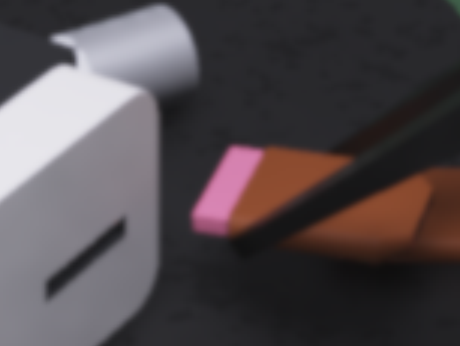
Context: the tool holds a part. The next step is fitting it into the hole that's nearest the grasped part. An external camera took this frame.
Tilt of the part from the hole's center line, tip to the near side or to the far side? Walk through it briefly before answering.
If it were straight, the part would be seen about 64° from end-on
It's seen about 75° from end-on
Its rear end leans 75 - 64 = 11° to the far side, so its tip points to the near side
Answer: near side

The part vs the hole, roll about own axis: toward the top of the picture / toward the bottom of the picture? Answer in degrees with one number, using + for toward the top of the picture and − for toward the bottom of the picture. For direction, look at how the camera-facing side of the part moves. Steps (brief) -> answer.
Across its tip, its midline runs from (212, 179) to (212, 196)
Matched to the hole, that would run from (212, 179) to (212, 196)
So it's rolled about 0°
Answer: 0

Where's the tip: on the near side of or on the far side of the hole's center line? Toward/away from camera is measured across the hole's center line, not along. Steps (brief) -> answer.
Tip at (212, 188), hole at (86, 258)
Gap along the axis ≈ 4.9 mm
Pushed straight in, it lands at (194, 182)
Its miss has a component of 77.4 px to the far side
Scale that way ≈ 2.07 px/mm
Offset = 77.4 / 2.07 = 37.4 mm
Answer: far side

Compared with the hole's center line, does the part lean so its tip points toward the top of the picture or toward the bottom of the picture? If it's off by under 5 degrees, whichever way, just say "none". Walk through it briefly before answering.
Tip at (212, 188)
30 mm back along its center line: (340, 206)
If it were straight, that would be at (327, 226)
The difference has a component of 23.6 px toward the top of the picture
At about 4.48 px/mm, that's 23.6 / 4.48 = 5.3 mm
Its rear end leans asin(5.3 / 30) = 10° that way, so its tip points toward the bottom of the picture
Answer: down

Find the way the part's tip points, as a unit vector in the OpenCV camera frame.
[-0.93, -0.16, 0.32]
